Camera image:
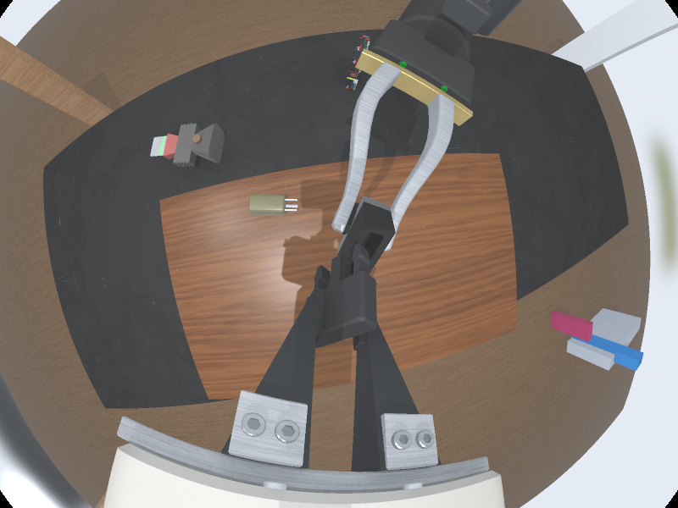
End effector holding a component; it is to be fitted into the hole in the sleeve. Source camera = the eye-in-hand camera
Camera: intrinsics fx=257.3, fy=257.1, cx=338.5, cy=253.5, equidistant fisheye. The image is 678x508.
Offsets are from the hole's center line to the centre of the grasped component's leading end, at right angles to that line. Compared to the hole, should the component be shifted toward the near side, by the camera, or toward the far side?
Toward the far side, 2 mm.

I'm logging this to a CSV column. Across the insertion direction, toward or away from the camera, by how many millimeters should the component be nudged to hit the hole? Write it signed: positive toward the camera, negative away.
-2

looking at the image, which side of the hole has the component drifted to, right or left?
left

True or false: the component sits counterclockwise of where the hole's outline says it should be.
False.

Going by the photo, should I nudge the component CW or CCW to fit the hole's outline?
Nudge it 28° CCW.

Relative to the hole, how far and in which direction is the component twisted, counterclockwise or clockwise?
It's twisted 28° clockwise.

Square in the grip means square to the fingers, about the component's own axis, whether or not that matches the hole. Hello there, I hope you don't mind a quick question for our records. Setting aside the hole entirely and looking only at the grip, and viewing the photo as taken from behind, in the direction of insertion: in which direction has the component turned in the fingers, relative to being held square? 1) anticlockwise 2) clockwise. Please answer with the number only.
2

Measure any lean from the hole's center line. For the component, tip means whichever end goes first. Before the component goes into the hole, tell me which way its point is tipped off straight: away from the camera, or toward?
Toward

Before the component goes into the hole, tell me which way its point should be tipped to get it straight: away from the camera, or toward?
Away
